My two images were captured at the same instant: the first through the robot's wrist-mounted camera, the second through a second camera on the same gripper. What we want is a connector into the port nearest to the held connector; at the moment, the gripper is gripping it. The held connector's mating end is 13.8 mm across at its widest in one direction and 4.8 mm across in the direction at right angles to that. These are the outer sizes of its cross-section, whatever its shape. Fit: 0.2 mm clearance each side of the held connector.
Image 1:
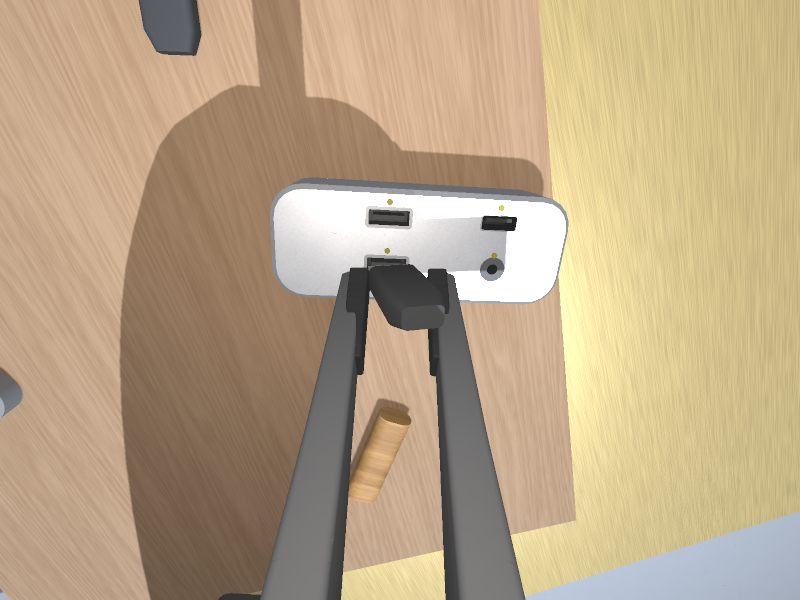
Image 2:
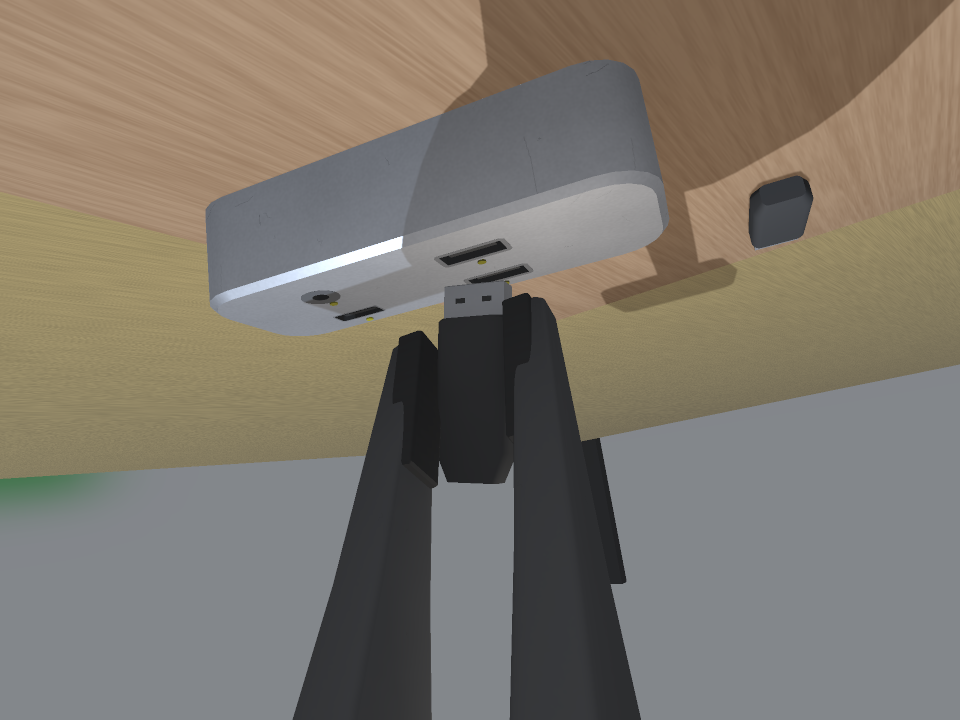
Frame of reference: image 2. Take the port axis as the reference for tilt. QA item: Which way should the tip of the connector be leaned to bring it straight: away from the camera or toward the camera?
The tip should be leaned 5° away from the camera.
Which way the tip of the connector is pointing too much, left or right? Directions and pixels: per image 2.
It points too much to the right.
